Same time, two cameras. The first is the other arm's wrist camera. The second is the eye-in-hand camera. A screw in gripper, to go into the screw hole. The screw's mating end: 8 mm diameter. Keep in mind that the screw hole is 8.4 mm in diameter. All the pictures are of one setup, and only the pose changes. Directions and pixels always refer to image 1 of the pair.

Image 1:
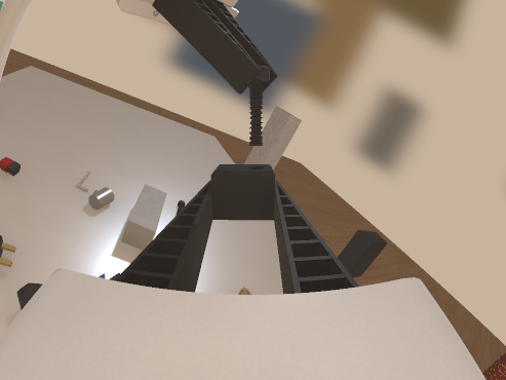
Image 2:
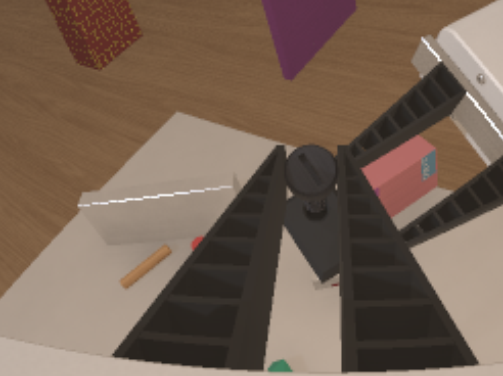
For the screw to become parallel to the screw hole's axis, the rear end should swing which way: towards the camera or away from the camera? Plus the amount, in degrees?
0 degrees

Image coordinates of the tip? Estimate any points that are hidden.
(256, 145)

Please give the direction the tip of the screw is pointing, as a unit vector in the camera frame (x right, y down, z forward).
[0.00, 0.99, 0.11]

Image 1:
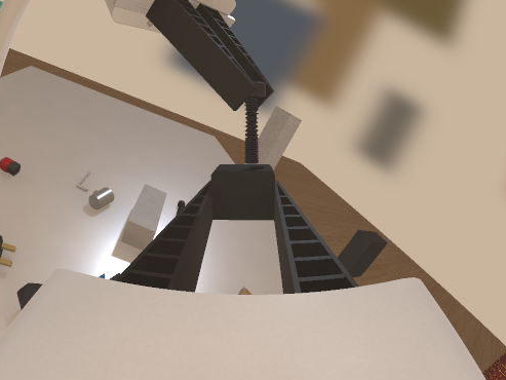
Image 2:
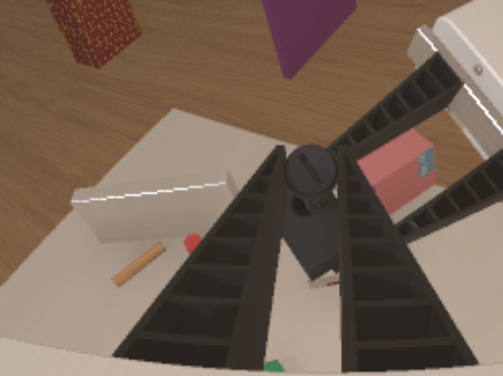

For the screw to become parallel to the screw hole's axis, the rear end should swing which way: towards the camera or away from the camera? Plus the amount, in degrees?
0 degrees

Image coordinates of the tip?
(251, 162)

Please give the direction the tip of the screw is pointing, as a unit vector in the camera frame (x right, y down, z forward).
[0.00, 0.99, 0.11]
